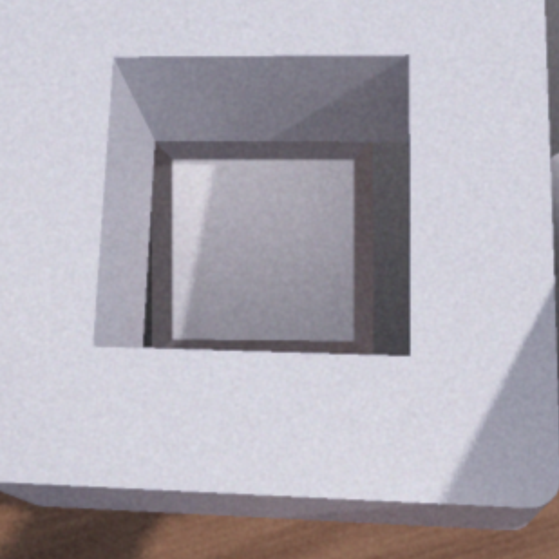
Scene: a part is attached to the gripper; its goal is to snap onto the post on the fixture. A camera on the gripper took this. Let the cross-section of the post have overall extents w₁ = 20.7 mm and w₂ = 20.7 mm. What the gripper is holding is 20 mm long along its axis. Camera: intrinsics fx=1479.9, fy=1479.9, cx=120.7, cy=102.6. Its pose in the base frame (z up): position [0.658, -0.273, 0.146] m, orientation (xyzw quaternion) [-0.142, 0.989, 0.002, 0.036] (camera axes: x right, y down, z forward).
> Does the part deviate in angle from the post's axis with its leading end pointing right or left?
right
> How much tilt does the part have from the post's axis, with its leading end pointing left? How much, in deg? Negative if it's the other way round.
-6
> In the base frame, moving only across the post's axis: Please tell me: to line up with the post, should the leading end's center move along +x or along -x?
+x
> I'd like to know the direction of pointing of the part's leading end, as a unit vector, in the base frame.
[-0.20, 0.29, -0.94]
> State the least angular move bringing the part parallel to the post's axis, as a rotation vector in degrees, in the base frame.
[-17, -12, 0]
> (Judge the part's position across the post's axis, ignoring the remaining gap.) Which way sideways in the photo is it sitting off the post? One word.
right
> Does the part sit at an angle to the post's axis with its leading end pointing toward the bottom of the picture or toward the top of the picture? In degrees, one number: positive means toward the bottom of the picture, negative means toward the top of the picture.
20
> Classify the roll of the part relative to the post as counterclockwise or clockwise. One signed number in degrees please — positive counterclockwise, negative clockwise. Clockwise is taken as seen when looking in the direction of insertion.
-1
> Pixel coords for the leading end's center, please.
[276, 265]
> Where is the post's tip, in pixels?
[262, 249]
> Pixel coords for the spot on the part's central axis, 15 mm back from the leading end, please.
[260, 216]
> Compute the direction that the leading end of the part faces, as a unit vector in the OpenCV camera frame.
[0.18, 0.34, 0.92]
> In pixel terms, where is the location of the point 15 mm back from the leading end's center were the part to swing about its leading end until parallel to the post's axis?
[283, 286]
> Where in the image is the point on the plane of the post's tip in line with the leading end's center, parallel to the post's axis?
[271, 250]
